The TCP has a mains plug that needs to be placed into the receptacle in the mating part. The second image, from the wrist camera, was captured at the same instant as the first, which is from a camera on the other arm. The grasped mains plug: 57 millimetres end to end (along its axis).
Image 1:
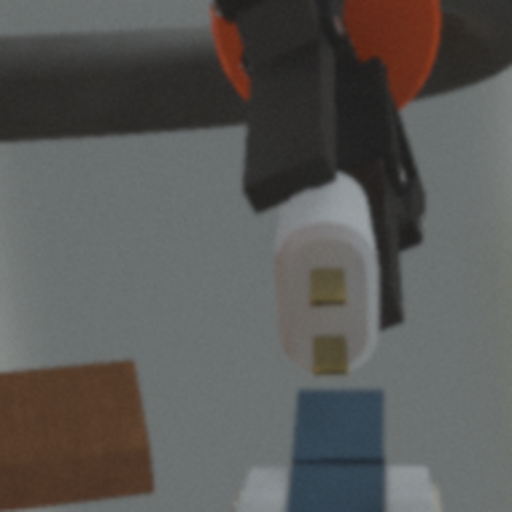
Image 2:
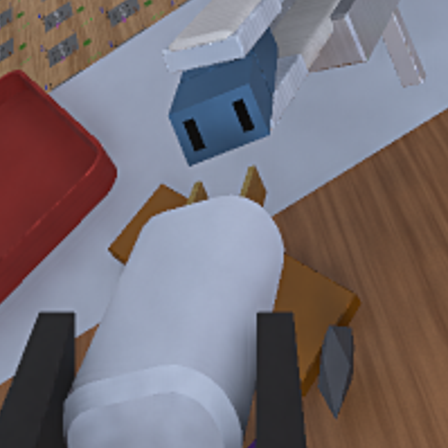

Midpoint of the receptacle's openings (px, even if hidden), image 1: [343, 444]
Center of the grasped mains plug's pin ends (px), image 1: [329, 338]
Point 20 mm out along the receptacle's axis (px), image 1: [345, 373]
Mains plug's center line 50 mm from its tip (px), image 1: [325, 247]
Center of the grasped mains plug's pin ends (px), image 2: [231, 186]
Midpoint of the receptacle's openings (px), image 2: [218, 125]
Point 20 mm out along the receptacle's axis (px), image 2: [208, 172]
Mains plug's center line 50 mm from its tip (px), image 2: [158, 403]
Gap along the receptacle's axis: 23.8 mm
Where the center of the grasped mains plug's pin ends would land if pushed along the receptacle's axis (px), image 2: [240, 128]
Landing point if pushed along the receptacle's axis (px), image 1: [325, 421]
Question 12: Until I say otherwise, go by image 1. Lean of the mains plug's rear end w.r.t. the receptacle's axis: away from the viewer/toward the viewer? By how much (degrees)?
Away, 10°
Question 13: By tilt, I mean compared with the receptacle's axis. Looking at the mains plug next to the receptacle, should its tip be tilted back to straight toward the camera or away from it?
Its tip should be tilted back away from the camera.
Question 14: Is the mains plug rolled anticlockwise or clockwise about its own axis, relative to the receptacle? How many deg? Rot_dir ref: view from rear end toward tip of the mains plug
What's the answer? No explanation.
0°
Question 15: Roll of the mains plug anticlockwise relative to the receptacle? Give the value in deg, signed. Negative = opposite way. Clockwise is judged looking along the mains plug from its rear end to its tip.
0
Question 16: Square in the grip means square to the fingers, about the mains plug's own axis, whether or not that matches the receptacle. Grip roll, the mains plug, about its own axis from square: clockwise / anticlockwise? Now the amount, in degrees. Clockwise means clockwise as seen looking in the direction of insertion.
Anticlockwise, 24°
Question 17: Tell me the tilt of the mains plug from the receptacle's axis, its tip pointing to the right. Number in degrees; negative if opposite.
+2
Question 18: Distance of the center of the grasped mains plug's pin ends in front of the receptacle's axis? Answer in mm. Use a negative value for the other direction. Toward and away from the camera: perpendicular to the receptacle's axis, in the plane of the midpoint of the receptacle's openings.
+4.3
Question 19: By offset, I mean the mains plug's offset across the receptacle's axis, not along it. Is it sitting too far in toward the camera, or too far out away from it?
Too far in toward the camera
